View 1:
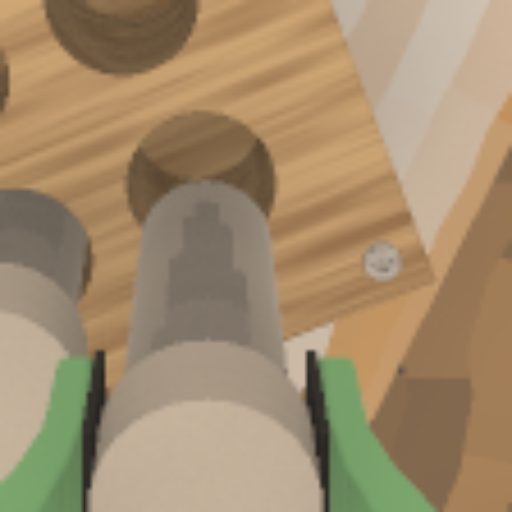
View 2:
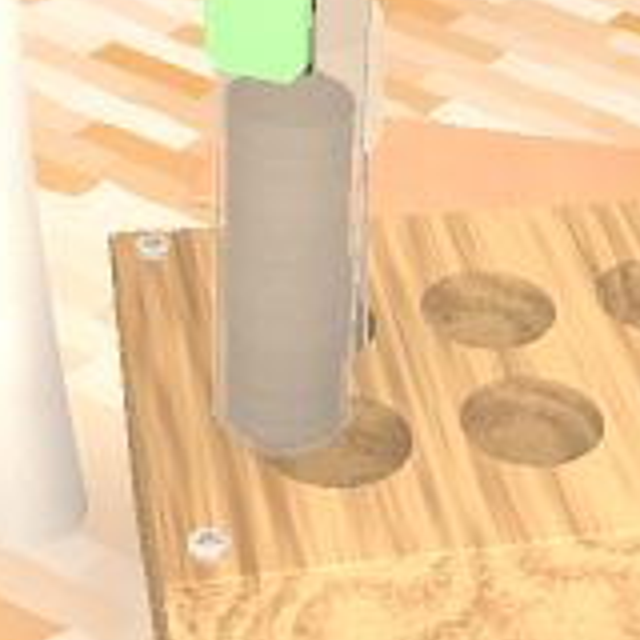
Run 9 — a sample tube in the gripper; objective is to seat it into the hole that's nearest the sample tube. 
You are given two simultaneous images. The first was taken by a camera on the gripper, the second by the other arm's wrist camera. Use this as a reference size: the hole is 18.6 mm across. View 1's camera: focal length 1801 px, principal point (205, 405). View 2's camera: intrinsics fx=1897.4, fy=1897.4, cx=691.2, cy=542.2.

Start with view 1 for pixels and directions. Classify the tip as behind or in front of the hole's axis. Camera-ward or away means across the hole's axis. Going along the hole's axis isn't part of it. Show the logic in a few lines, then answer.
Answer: View 1: tip at (205, 242), hole at (201, 185)
View 2: tip at (282, 421), hole at (337, 439)
Let g be the gap along the axis, d the offset away from view 1's camera, and s the offset to the right in view 1
s ≈ 0.0 mm
In view 1 it looks 7.0 mm out along the axis: 0.28 g + 0.96 d = 7.0
In view 2 it looks 2.2 mm out along the axis: 0.78 g + 0.1 d - 0.62 s = 2.2
Solving: g = 2.0 mm, d = 6.7 mm
Answer: Behind

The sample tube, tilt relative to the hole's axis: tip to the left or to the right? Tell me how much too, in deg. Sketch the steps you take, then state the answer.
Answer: Tip at (205, 242)
50 mm back along its center line: (205, 384)
If it were straight, that would be at (217, 401)
The difference has a component of 10.3 px to the left
At about 10.2 px/mm, that's 10.3 / 10.2 = 1.0 mm
Its back end leans asin(1.0 / 50) = 1° that way, so its tip points to the right
Answer: Right, 1°

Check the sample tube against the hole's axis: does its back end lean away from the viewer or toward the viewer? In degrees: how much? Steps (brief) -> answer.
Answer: If it were straight, the sample tube would be seen about 18° from end-on
It's seen about 16° from end-on
Its back end leans 18 - 16 = 2° toward the viewer, so its tip points away from the viewer
Answer: Toward, 2°
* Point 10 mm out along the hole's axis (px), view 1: (203, 209)
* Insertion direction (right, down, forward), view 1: [-0.02, -0.39, 0.92]
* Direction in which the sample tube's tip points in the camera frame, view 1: [0.00, -0.36, 0.93]
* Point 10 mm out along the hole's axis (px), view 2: (337, 374)
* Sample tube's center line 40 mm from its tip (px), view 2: (289, 130)
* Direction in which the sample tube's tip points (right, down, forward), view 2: [-0.16, 0.75, 0.64]
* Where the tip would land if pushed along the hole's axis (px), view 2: (283, 434)
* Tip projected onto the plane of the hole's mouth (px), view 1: (205, 237)
